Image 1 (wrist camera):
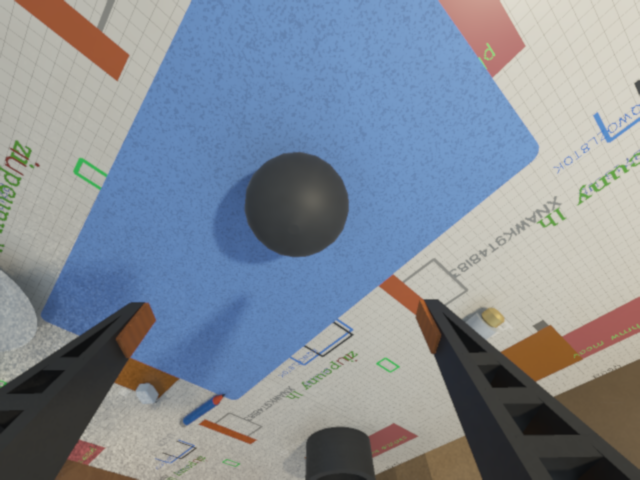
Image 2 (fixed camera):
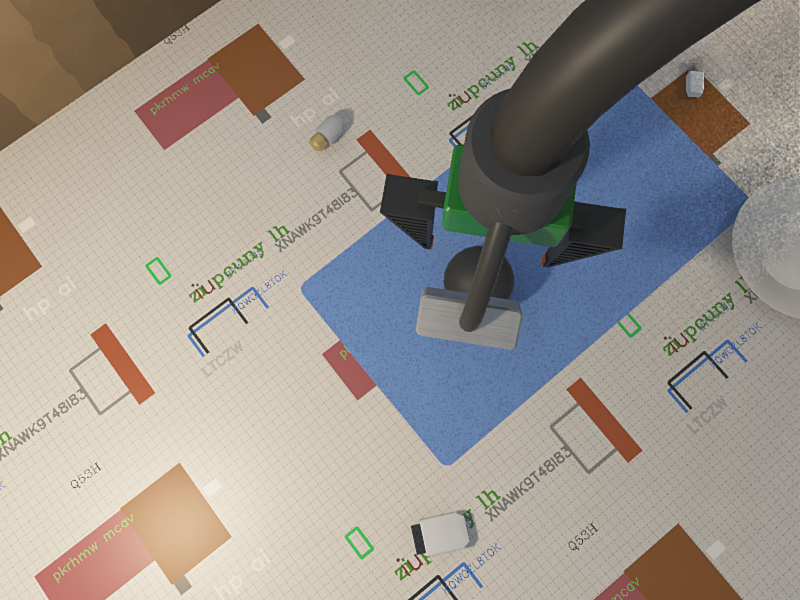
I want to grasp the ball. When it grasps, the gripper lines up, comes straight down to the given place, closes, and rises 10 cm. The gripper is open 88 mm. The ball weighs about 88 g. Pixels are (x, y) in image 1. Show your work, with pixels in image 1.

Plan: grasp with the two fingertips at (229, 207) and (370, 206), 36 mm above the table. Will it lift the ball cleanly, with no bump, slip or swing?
Way in: clear.
The fingers overlap it by 30 mm from their tips.
Width at the pads: 64 mm
Once gripped, the pads press on it about 10° from head-on.
Weight: about 88 g
Center of mass: (297, 205), 1 mm horizontally from the middle of where it's gripped
The pads can hold that.
Answer: Yes.
